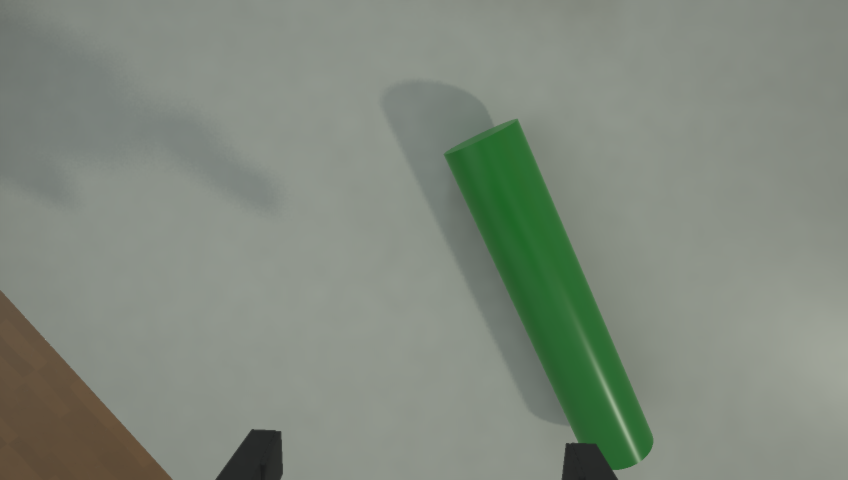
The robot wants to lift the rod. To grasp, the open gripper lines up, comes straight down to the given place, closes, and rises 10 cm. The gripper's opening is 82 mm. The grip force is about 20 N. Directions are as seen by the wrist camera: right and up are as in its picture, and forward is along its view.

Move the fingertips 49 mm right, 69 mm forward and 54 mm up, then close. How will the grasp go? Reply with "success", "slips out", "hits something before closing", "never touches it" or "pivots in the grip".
slips out

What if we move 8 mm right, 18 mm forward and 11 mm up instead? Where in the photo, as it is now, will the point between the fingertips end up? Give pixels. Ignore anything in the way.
(447, 401)

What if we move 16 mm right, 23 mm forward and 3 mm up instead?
(469, 420)

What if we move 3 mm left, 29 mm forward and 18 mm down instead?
(413, 472)

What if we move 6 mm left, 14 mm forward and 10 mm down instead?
(404, 470)

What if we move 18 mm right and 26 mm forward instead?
(475, 424)

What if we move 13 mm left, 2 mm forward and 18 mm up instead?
(376, 395)

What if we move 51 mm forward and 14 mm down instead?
(422, 436)
